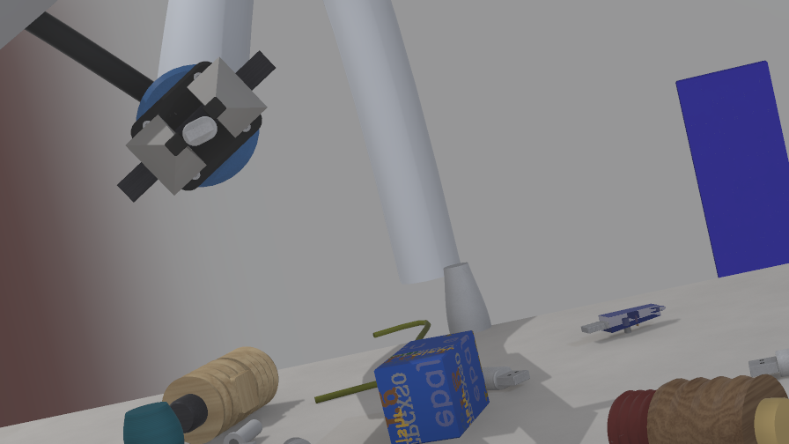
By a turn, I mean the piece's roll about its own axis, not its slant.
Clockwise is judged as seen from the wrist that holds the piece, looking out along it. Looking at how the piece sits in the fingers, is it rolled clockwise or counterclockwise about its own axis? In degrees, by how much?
Counterclockwise, 16°

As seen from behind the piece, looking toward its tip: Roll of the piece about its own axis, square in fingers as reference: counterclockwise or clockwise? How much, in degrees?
Counterclockwise, 16°

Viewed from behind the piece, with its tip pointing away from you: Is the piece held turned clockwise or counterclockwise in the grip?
Counterclockwise

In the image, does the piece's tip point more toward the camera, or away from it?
Toward
